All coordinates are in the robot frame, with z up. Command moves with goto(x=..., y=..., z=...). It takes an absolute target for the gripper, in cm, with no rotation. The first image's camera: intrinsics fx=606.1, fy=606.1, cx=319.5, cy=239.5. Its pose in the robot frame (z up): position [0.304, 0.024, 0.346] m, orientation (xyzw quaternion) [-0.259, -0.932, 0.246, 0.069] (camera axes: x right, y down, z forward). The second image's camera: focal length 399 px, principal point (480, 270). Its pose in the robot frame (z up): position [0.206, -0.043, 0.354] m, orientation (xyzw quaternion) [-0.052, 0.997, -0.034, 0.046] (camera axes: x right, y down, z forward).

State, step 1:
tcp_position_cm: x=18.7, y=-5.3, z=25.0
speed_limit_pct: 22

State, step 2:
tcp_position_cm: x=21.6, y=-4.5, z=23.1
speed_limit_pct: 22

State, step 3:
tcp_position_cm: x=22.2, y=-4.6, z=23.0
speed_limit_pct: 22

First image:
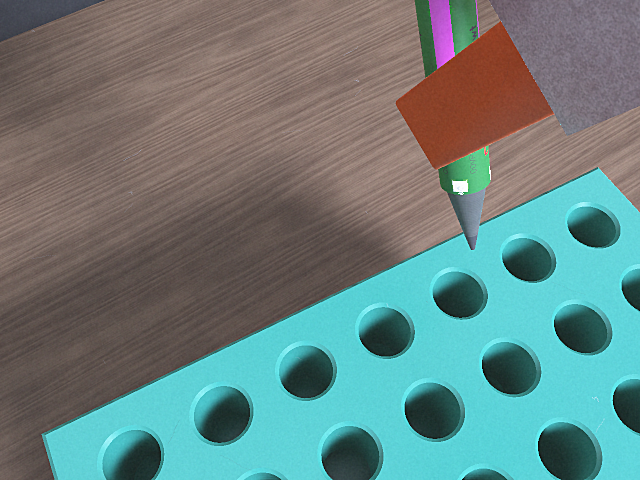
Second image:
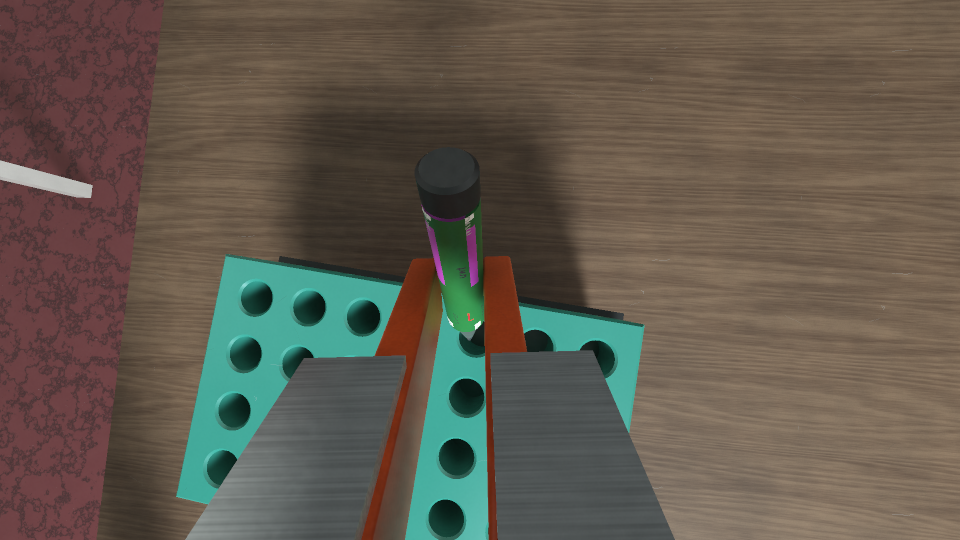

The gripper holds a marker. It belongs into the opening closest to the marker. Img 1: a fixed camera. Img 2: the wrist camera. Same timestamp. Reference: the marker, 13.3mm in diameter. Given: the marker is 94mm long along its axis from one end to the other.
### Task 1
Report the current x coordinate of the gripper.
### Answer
22.2 cm
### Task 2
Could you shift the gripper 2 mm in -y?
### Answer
goto(x=22.2, y=-4.8, z=23.0)
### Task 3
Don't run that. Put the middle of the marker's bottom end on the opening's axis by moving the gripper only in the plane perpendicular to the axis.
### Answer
goto(x=22.2, y=-4.4, z=23.0)
